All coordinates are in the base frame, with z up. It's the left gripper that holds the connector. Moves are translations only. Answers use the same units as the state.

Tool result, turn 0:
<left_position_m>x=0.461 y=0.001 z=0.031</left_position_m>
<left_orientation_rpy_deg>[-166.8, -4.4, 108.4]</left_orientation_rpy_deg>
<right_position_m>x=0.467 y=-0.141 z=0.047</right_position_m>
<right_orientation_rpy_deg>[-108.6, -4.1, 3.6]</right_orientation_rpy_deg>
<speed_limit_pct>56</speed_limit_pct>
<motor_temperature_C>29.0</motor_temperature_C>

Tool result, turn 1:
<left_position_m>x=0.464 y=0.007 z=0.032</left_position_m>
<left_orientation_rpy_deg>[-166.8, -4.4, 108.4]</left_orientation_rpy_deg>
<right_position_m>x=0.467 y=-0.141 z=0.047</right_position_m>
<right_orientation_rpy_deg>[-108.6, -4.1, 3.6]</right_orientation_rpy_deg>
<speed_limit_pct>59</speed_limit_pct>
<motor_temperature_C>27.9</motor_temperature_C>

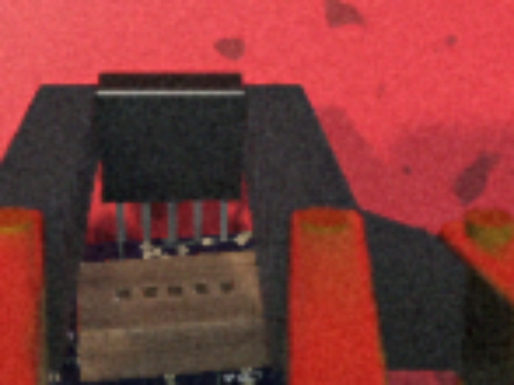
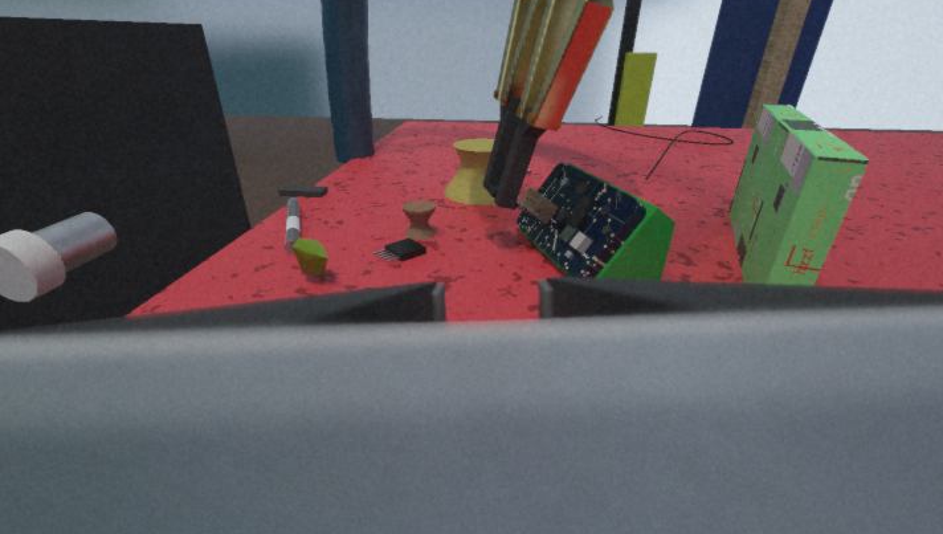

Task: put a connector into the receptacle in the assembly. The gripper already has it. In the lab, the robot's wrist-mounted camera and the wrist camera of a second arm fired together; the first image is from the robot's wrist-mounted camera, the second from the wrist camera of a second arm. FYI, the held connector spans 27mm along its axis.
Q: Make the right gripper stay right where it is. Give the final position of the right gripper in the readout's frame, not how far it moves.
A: x=0.467 y=-0.141 z=0.047
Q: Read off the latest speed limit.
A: 59%
